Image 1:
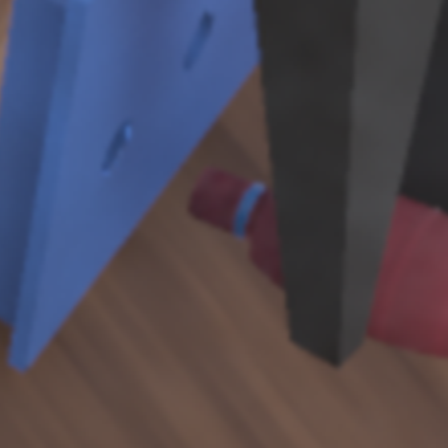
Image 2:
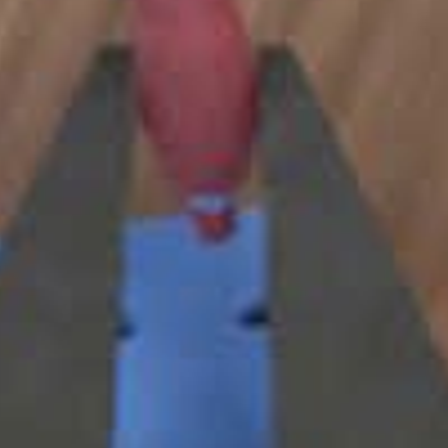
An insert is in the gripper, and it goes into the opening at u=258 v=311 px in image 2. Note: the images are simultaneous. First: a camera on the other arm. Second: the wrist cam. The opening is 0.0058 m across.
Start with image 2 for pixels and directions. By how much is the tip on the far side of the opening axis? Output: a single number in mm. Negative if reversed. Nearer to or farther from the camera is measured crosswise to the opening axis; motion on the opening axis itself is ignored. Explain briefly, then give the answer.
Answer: Image 2: tip at (215, 228), opening at (258, 311)
Image 1: tip at (200, 190), opening at (117, 146)
Let g be the gap along the axis, d the offset away from image 2's camera, and s the offset to the right in image 2
s ≈ -3.5 mm
In image 2 it looks 9.7 mm out along the axis: 0.83 g + 0.56 d + 0.01 s = 9.7
In image 1 it looks 0.3 mm across the axis (down is positive): 0.61 d + 0.79 s = 0.3
Solving: g = 8.3 mm, d = 5.0 mm
Final answer: 5.0

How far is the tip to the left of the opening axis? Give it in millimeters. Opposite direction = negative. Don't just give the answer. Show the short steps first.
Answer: Tip at (215, 228), opening at (258, 311)
Gap along the axis ≈ 8.3 mm
Pushed straight in, it lands at (225, 290)
Its miss has a component of 29.7 px to the left
Scale that way ≈ 8.46 px/mm
Offset = 29.7 / 8.46 = 3.5 mm
Final answer: 3.5

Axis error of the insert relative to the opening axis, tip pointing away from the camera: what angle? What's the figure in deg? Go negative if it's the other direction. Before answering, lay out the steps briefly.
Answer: If it were straight, the insert would be seen about 58° from end-on
It's seen about 51° from end-on
Its rear end leans 58 - 51 = 7° nearer to the camera, so its tip points further from the camera
Final answer: 7

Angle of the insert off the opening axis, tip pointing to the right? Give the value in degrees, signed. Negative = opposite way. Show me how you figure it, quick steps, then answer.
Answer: Tip at (215, 228)
20 mm back along its center line: (196, 87)
If it were straight, that would be at (191, 76)
The difference has a component of 3.4 px to the right
At about 8.68 px/mm, that's 3.4 / 8.68 = 0.4 mm
Its rear end leans asin(0.4 / 20) = 1° that way, so its tip points to the left
Final answer: -1
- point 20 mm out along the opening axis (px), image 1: (296, 234)
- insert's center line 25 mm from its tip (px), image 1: (426, 284)
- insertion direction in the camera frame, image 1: [-0.86, -0.46, 0.21]
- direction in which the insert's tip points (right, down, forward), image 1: [-0.86, -0.40, 0.32]
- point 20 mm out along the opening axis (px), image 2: (235, 157)
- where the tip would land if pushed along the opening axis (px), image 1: (129, 155)
